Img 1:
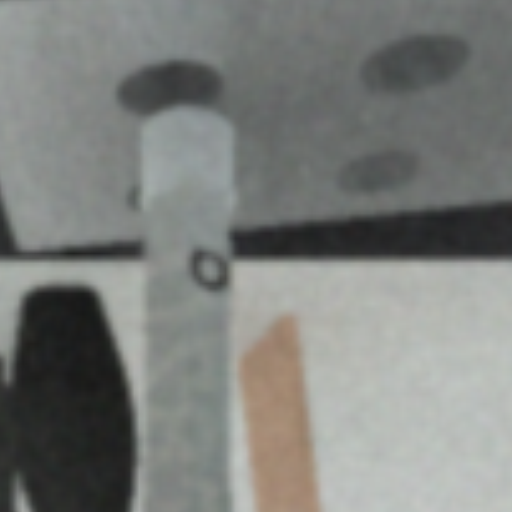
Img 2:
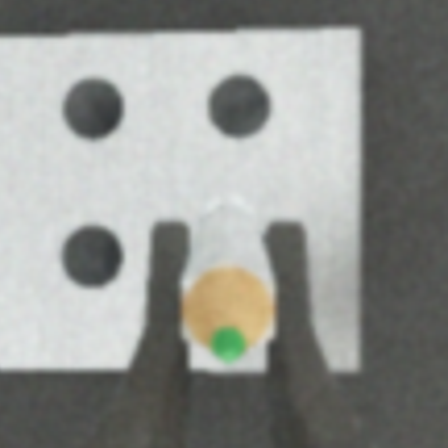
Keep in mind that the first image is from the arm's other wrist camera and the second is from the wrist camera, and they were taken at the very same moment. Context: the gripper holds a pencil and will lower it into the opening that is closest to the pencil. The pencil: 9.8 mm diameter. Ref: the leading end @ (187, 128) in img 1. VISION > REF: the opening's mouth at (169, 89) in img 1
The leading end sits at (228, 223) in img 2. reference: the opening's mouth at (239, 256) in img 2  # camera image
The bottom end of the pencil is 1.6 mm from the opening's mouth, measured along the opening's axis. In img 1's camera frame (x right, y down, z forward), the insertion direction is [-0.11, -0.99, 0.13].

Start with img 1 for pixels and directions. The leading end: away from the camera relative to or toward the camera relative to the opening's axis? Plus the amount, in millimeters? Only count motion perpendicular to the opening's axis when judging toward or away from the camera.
away, 5.5 mm
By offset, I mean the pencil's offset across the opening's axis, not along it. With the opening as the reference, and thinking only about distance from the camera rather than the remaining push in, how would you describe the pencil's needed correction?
Closer to the camera
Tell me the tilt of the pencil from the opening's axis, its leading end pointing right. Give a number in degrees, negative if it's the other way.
+5.8
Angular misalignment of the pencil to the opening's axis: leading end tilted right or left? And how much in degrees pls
right, 5.8°
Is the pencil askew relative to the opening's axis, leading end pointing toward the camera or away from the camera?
away
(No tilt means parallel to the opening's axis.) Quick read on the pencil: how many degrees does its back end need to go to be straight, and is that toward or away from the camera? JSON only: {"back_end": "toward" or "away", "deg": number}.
{"back_end": "away", "deg": 9.2}
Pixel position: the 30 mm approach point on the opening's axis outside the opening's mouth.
(202, 369)
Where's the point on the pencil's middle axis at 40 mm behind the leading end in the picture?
(187, 477)
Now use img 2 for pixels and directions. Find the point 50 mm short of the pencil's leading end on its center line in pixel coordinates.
(228, 265)
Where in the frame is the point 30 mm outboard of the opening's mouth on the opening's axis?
(217, 251)
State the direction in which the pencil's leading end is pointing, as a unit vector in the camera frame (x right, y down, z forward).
[0.00, -0.10, 1.00]
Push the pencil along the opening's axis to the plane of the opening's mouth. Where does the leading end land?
(229, 224)
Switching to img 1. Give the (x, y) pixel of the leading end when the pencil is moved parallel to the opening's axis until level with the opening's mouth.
(185, 113)
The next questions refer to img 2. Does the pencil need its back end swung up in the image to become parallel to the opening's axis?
yes
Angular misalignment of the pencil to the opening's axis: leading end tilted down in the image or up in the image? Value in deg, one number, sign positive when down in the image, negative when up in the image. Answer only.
-8.8
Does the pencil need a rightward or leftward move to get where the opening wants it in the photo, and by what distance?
Rightward, 1.7 mm
